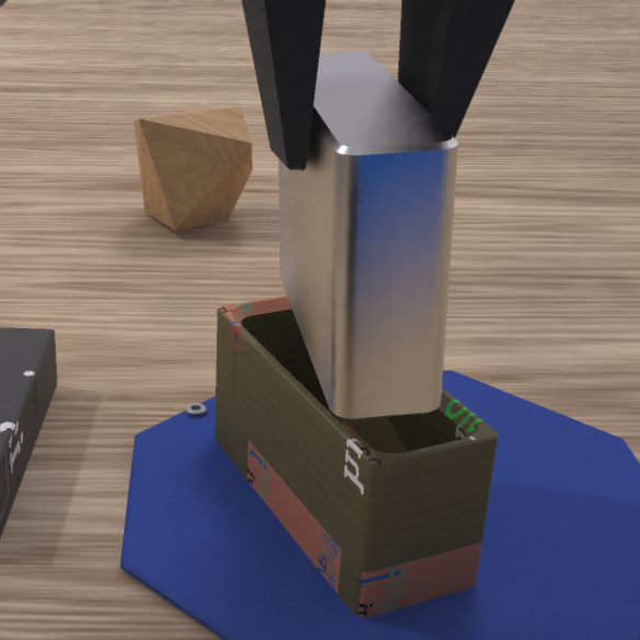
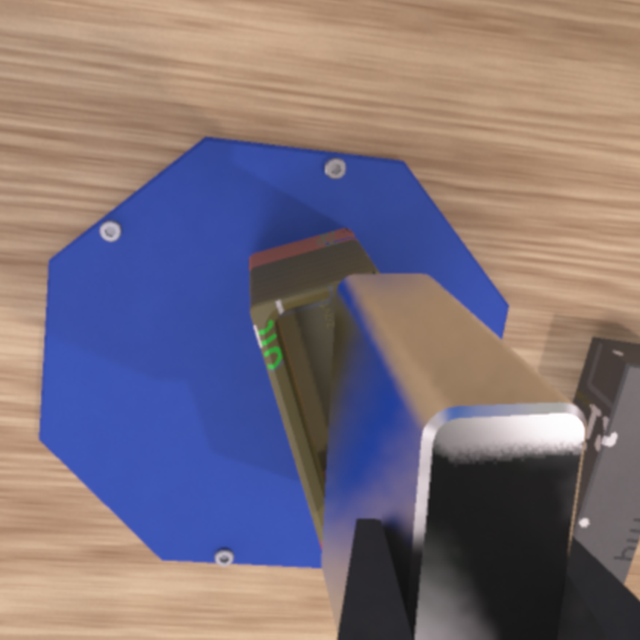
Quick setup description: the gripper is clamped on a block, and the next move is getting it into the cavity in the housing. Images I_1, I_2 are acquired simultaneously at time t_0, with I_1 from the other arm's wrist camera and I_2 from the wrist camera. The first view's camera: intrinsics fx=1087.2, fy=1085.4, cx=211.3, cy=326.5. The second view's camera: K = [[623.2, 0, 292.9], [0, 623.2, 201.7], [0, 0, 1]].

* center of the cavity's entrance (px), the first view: x=343, y=363
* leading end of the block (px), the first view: x=350, y=335
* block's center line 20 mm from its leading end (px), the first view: x=353, y=231
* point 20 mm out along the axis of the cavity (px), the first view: x=350, y=266
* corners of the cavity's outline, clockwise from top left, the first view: x=235, y=309, x=314, y=296, x=475, y=429, x=380, y=450
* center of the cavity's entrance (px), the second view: x=356, y=440
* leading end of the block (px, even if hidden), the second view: x=376, y=430
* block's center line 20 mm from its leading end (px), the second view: x=413, y=505
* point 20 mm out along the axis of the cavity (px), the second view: x=378, y=511
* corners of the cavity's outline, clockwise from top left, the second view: x=270, y=318, x=367, y=290, x=434, y=550, x=346, y=576
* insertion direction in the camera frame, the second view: [-0.08, -0.21, 0.97]
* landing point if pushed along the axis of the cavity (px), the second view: x=365, y=399
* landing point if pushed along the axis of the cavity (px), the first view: x=346, y=386
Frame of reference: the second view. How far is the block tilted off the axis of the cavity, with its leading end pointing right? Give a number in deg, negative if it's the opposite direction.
-3
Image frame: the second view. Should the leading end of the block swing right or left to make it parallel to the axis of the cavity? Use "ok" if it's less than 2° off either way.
right
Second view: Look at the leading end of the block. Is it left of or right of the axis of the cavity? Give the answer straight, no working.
right
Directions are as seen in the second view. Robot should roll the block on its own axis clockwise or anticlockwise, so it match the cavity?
anticlockwise
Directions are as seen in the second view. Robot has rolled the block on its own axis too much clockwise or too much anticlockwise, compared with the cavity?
clockwise
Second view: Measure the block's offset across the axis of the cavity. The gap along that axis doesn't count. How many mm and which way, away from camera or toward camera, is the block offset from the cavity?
8.0 mm toward the camera.
